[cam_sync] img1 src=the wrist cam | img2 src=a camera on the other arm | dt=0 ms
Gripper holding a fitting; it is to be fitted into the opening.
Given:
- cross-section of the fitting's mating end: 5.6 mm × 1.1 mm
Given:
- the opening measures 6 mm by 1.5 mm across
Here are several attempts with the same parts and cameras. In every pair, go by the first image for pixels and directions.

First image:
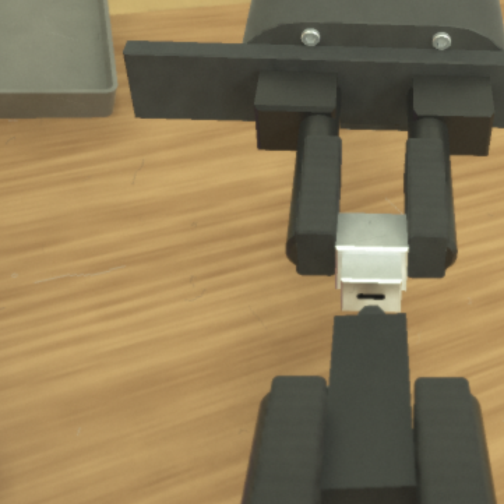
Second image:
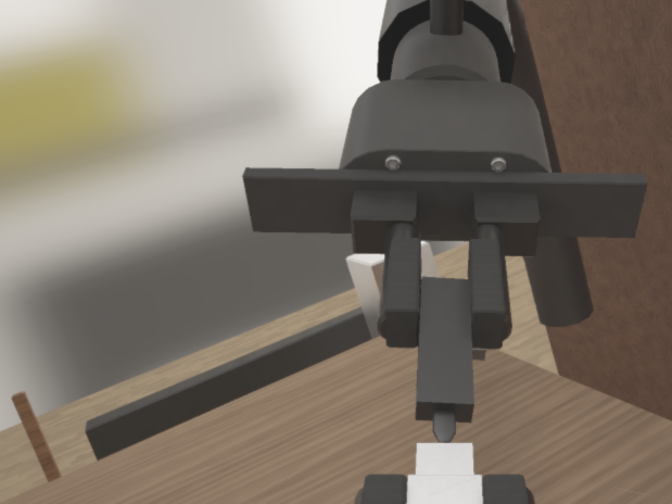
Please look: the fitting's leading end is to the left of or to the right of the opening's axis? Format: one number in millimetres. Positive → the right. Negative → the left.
0

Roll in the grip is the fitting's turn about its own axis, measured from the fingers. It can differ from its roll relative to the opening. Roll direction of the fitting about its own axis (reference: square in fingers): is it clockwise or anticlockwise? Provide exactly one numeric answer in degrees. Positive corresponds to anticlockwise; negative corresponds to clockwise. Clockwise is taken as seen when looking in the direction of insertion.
3

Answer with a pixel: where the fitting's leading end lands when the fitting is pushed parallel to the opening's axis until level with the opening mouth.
(371, 296)

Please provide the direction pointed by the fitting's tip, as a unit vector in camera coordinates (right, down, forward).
[0.00, -0.30, 0.95]

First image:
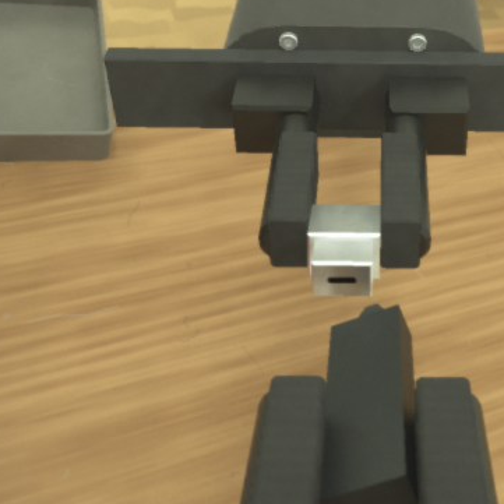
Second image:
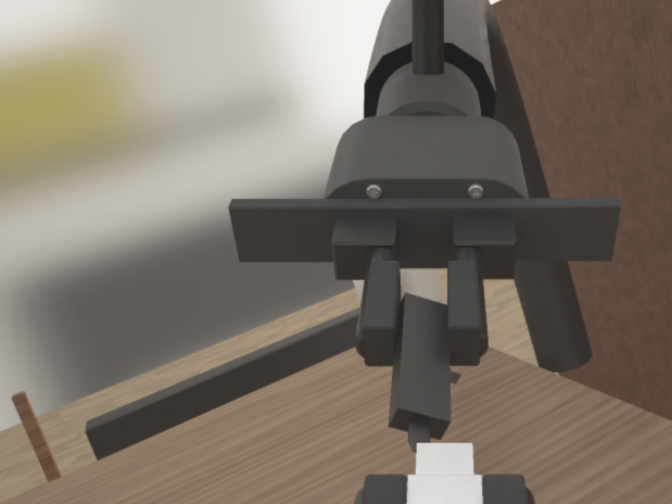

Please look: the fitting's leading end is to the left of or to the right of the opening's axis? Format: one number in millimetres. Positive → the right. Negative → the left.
6

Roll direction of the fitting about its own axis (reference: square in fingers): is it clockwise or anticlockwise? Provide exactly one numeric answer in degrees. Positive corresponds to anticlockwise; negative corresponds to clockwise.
21

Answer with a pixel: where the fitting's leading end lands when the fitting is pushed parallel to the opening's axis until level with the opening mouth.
(371, 297)

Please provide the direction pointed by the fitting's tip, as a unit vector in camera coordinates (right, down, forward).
[0.00, -0.30, 0.95]
